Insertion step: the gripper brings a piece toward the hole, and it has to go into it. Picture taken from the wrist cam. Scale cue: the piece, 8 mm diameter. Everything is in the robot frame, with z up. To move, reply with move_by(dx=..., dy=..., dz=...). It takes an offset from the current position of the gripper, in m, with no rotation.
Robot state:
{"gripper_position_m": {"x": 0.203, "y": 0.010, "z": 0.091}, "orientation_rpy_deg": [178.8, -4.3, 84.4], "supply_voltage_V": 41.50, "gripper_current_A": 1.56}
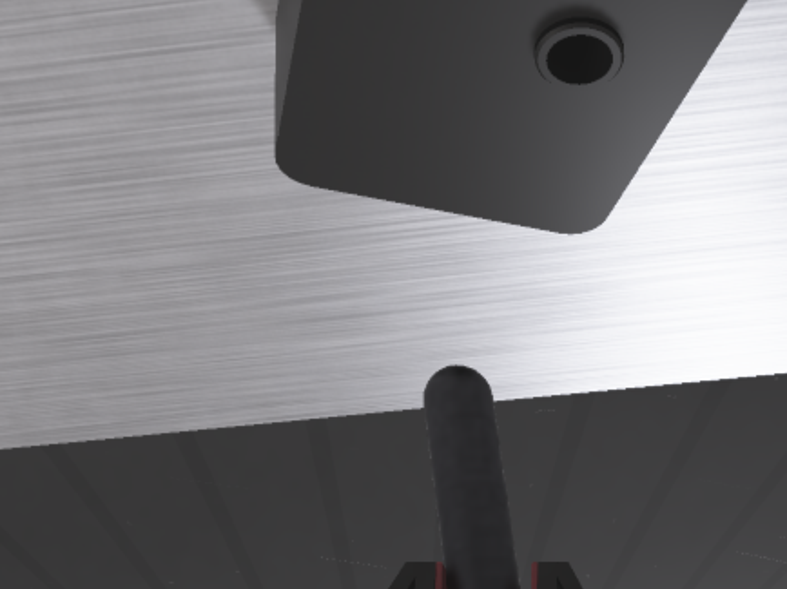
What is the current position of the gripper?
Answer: {"x": 0.203, "y": 0.010, "z": 0.091}

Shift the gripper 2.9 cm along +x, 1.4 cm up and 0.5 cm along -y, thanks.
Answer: move_by(dx=0.029, dy=-0.005, dz=0.014)

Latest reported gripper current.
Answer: 1.56 A
